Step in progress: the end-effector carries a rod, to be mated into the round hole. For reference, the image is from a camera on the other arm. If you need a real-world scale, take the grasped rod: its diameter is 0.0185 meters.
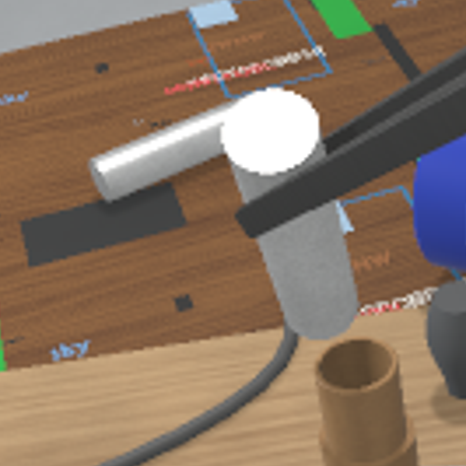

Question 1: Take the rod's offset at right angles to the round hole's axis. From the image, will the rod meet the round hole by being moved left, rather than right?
No
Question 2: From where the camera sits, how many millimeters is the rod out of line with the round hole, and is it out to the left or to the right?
6.1 mm, to the left
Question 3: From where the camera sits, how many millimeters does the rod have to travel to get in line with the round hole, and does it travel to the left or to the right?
6.1 mm, to the right
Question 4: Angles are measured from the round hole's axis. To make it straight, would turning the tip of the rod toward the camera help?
Yes
